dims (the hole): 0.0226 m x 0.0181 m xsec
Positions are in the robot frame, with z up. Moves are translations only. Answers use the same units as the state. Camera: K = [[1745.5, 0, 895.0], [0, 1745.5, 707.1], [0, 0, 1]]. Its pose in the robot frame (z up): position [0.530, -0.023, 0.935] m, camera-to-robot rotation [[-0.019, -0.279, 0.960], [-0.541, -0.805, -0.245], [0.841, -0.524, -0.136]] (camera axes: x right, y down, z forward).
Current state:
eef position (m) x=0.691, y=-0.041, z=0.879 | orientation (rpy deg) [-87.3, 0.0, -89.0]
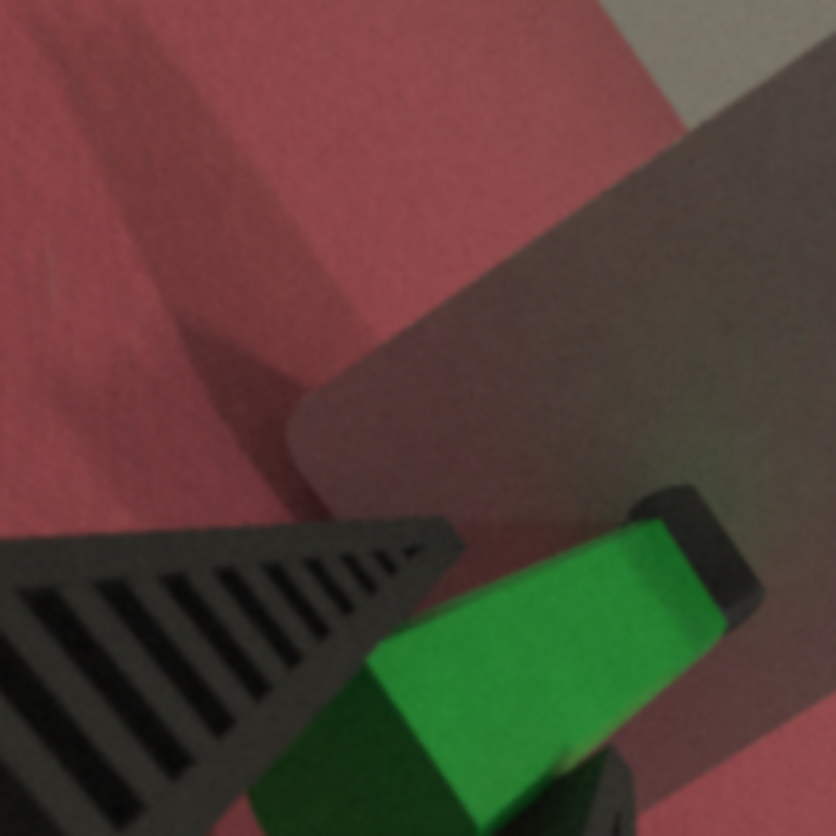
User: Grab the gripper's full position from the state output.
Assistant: x=0.691, y=-0.041, z=0.879
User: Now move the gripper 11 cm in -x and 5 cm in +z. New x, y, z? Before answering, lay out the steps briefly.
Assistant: Now at x=0.691, y=-0.041, z=0.879
Move by x=-0.110, y=0.000, z=0.050
x: 0.691 - 0.110 = 0.581
y: -0.041 + 0.000 = -0.041
z: 0.879 + 0.050 = 0.929
So: x=0.581, y=-0.041, z=0.929
